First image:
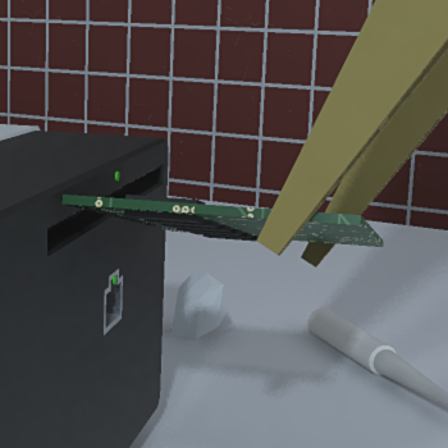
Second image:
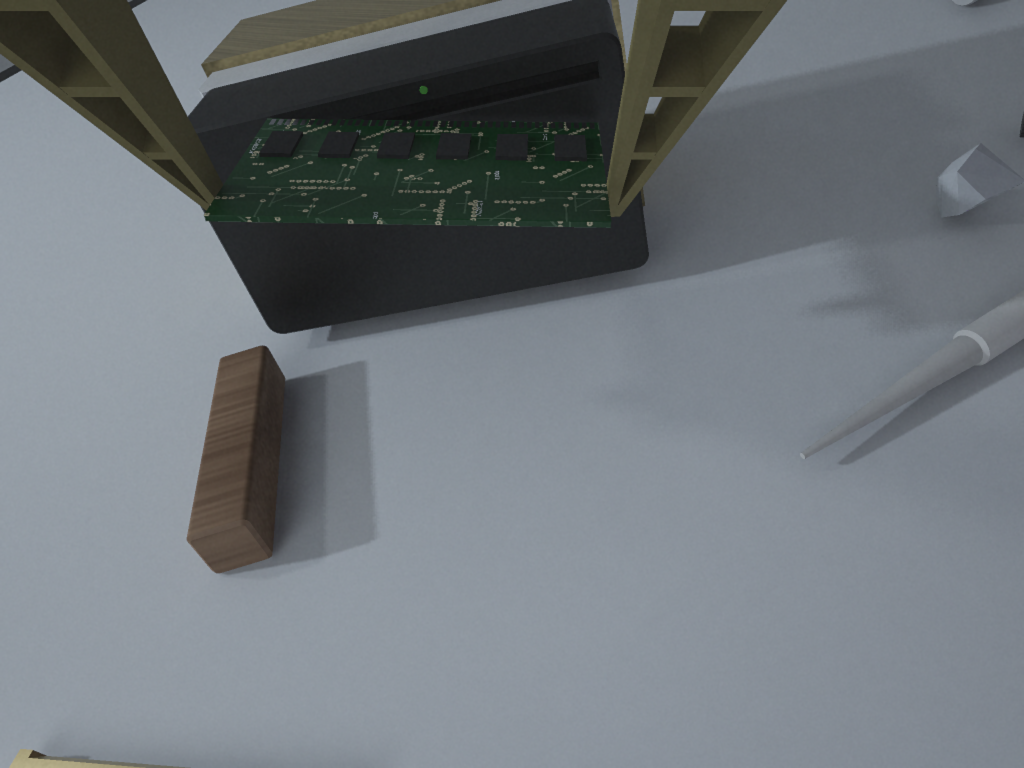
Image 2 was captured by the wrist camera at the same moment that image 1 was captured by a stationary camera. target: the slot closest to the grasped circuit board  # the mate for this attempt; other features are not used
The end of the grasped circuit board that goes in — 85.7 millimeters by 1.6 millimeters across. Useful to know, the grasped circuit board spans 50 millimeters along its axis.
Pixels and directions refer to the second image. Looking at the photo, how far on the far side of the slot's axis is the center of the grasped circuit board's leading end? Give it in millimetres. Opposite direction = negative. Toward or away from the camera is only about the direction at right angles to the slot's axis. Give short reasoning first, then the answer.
The second image: leading end at (432, 123), slot at (429, 109)
The first image: leading end at (126, 216), slot at (115, 202)
Let g be the gap along the axis, d the offset away from the second image's camera, and s the offset to the right in the second image
s ≈ 1.3 mm
In the second image it looks 3.0 mm out along the axis: 0.39 g + 0.92 d - 0.01 s = 3.0
In the first image it looks 2.3 mm out along the axis: 0.97 g - 0.08 d + 0.24 s = 2.3
Solving: g = 2.2 mm, d = 2.3 mm
So: 2.3
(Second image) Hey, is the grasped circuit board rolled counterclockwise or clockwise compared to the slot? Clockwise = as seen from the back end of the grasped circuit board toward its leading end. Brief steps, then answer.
Across its leading end, its midline runs from (275, 121) to (590, 125)
Matched to the slot, that would run from (286, 155) to (588, 89)
So it's rolled about 13° clockwise
So: Clockwise
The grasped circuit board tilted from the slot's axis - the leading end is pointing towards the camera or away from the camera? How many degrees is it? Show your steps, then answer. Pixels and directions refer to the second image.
Leading end at (432, 123)
50 mm back along its center line: (406, 221)
If it were straight, that would be at (410, 220)
The difference has a component of 1.6 px away from the camera
At about 4.16 px/mm, that's 1.6 / 4.16 = 0.4 mm
Its back end leans asin(0.4 / 50) = 0° that way
So: 0 deg
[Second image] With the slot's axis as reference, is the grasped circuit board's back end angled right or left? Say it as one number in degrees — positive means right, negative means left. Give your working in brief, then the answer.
Leading end at (432, 123)
50 mm back along its center line: (406, 221)
If it were straight, that would be at (410, 220)
The difference has a component of 4.2 px left
At about 4.84 px/mm, that's 4.2 / 4.84 = 0.9 mm
Its back end leans asin(0.9 / 50) = 1° that way, so its leading end points right
So: -1
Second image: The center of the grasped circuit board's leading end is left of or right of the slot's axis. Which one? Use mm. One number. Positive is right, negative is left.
1.3
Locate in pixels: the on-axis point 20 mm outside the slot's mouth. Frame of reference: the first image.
(212, 208)
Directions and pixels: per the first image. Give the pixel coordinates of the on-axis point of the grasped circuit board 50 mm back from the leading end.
(373, 234)
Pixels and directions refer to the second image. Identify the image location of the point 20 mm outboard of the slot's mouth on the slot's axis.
(422, 143)
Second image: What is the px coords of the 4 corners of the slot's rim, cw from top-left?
(269, 139), (597, 63), (599, 78), (275, 152)
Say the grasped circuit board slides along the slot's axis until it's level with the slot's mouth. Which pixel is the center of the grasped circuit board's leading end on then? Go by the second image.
(433, 119)
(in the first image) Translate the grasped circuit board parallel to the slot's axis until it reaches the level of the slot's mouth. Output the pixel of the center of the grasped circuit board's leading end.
(115, 215)
